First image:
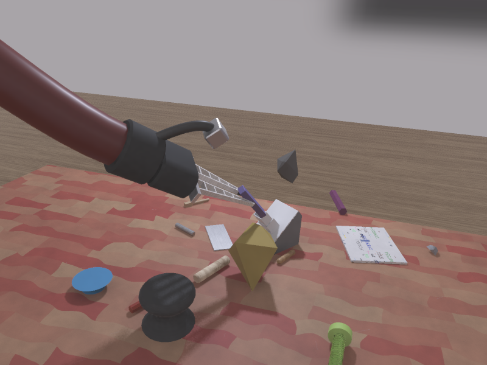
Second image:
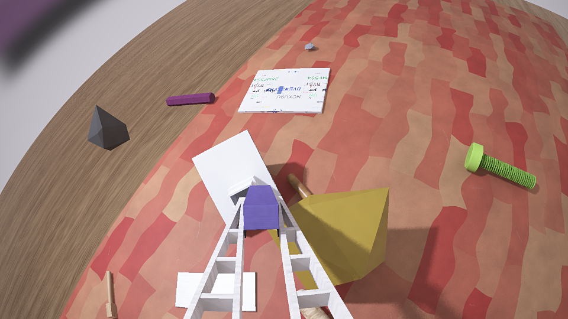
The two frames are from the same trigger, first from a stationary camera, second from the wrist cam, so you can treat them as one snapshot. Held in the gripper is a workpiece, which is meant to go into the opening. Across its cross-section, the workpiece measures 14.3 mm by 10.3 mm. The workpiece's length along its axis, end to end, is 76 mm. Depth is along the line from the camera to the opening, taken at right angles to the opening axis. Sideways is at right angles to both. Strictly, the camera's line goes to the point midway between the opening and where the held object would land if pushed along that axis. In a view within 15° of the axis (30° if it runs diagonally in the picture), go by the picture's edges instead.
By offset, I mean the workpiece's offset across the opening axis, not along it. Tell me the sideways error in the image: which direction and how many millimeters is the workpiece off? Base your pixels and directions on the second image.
Right, 11.8 mm
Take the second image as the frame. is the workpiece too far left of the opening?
no
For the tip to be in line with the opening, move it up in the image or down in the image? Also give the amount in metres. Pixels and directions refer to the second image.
0.0060 m down
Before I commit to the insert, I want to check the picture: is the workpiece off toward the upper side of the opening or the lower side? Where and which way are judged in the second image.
It's off toward the upper side in the picture.
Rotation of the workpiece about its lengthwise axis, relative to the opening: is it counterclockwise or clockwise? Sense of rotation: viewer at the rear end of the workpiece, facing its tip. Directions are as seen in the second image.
clockwise
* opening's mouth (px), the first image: (259, 213)
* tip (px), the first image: (262, 213)
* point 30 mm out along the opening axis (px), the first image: (251, 204)
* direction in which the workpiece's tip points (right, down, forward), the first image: [0.47, 0.55, 0.69]
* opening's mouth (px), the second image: (244, 199)
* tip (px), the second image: (260, 192)
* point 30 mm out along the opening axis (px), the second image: (241, 206)
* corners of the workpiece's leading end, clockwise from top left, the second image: (249, 185), (270, 184), (270, 199), (250, 200)
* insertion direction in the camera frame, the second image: [-0.10, 0.00, 1.00]
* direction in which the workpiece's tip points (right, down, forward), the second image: [-0.10, 0.00, 1.00]
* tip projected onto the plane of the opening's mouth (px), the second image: (260, 191)
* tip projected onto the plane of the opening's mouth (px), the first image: (264, 216)
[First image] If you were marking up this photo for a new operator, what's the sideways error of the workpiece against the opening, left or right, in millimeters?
Right, 3.0 mm
